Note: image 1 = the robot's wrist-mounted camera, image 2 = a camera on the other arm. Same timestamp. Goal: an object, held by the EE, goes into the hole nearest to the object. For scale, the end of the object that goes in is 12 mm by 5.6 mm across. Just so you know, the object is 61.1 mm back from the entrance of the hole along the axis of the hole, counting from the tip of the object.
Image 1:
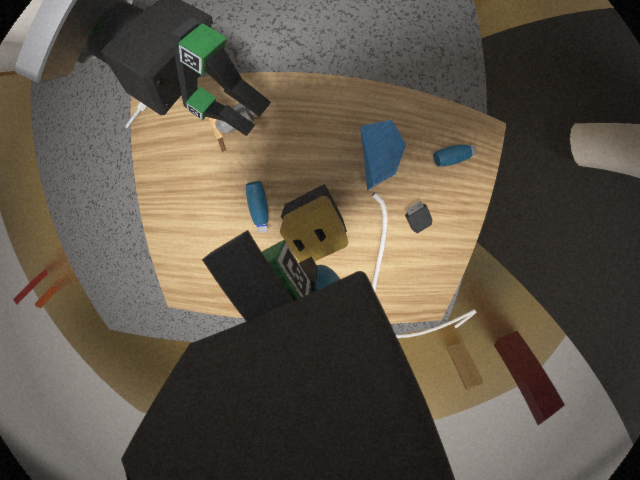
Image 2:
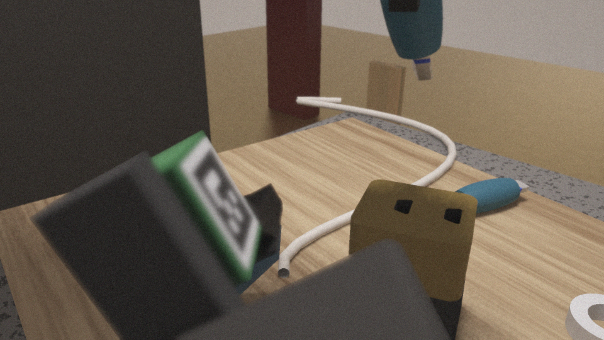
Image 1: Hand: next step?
Swing the object's back end 2.3 degrees left and 21.7 degrees to the far side, pivoting on its tip. Roll it 21.7 degrees clockwise, as seen from its back end. Move the object 2.8 mm right and 1.5 mm to the far side. Then slide it straight in.
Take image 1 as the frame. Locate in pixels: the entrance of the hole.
(320, 234)
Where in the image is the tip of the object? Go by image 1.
(319, 273)
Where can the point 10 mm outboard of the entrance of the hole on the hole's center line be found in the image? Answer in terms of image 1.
(321, 239)
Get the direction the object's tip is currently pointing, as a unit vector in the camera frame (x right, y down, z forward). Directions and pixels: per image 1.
[-0.05, -0.09, 0.99]
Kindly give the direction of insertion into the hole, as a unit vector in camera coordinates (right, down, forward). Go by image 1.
[-0.03, -0.46, 0.89]
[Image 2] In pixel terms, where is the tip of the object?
(422, 73)
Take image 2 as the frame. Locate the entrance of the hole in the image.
(403, 205)
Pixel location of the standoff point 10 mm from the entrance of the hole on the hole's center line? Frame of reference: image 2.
(405, 186)
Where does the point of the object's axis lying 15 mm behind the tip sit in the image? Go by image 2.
(417, 39)
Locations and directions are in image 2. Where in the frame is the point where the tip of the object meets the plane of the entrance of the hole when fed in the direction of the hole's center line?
(406, 209)
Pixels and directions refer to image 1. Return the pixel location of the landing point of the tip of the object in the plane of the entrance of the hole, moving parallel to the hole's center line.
(317, 233)
